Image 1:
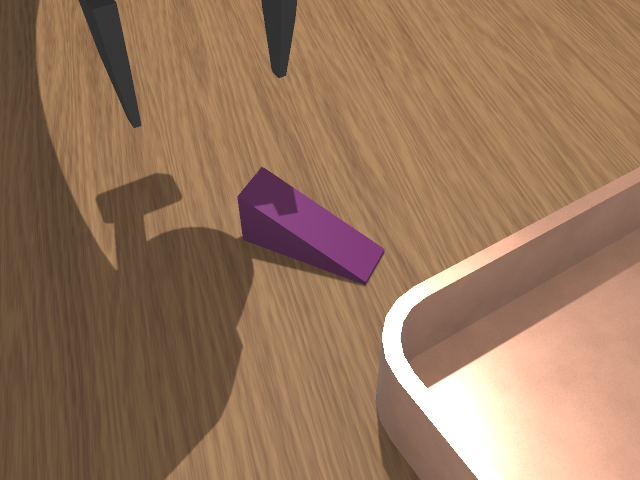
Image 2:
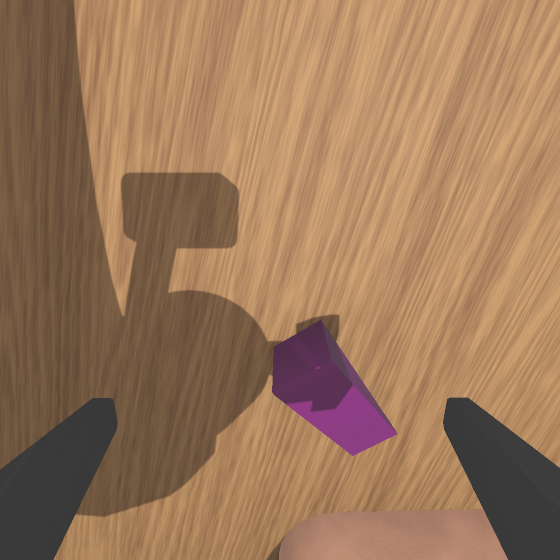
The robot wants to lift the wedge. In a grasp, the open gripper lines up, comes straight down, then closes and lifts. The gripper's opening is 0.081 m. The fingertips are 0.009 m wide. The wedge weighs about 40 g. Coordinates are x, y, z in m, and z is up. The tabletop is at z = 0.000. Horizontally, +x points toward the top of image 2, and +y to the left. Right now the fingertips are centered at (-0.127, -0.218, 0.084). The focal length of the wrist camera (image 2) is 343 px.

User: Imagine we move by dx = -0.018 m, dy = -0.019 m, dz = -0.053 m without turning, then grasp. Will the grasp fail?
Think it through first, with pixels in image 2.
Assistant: Open fingertips: (226, 357) and (424, 357)
Their height above the table: 0.030 m
Way in: clear.
The fingers overlap it by 0.006 m from their tips.
They meet a corner or a slope.
That's too steep for friction to hold.
Answer: Yes.

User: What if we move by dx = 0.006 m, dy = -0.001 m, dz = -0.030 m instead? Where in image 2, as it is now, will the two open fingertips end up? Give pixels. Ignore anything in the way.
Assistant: (159, 332) and (409, 331)

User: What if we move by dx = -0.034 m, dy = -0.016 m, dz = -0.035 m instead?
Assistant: (213, 422) and (430, 421)
